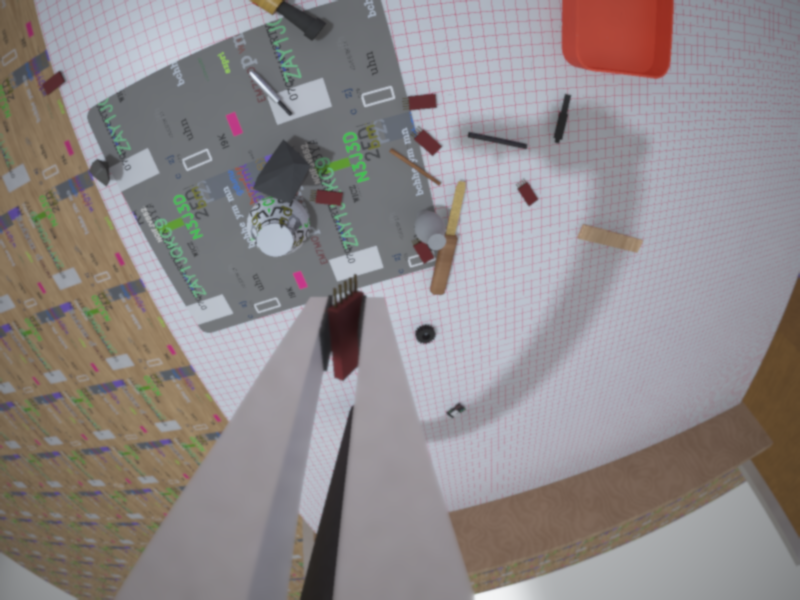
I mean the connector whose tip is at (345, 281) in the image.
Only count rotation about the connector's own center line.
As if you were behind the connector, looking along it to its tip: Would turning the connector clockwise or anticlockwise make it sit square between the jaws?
Clockwise

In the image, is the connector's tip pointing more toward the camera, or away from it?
Toward

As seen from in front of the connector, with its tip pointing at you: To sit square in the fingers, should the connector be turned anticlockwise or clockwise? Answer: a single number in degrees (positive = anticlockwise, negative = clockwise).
+29

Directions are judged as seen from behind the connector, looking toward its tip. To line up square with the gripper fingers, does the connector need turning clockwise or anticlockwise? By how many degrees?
29 degrees clockwise
